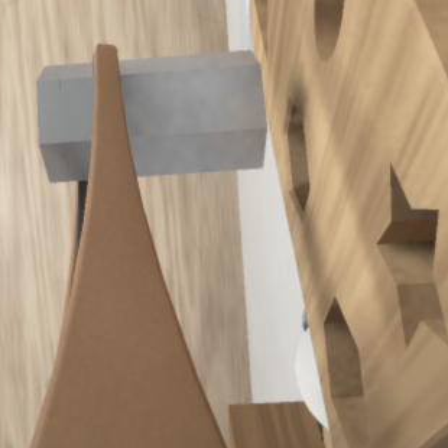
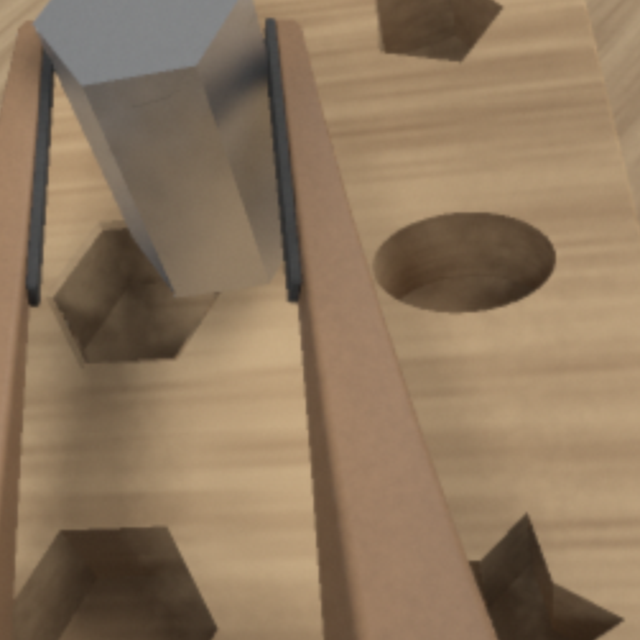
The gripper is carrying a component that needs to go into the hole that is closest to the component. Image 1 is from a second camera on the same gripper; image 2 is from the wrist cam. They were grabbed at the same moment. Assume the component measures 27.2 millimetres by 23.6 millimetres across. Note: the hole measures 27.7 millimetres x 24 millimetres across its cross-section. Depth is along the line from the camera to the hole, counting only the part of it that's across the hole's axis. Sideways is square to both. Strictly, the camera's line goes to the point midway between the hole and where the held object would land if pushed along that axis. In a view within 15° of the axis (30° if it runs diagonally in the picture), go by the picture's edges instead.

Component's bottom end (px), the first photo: (256, 108)
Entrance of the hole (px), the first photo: (295, 158)
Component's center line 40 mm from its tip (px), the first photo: (79, 121)
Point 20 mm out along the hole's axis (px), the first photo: (210, 164)
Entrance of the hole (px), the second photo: (135, 287)
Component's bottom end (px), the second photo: (219, 223)
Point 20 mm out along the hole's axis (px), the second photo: (99, 214)
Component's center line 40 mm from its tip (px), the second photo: (153, 44)
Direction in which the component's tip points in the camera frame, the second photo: [0.22, 0.66, 0.72]
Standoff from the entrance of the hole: 1.0 cm
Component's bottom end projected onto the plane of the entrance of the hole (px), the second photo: (232, 257)
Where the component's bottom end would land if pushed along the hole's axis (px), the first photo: (299, 104)
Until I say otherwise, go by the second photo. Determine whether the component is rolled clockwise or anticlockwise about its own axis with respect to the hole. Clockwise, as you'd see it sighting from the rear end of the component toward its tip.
Anticlockwise
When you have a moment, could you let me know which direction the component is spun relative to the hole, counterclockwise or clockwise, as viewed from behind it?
Counterclockwise
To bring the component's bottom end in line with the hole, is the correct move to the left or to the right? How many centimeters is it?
Left, 1.6 cm
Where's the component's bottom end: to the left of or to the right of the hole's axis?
Right
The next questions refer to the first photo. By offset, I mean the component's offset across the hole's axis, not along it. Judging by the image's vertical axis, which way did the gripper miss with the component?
Up
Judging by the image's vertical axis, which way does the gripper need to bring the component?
Down
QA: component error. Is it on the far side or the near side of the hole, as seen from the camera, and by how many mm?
Near side, 10 mm
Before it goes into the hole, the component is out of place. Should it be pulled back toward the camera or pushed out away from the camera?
Pushed out
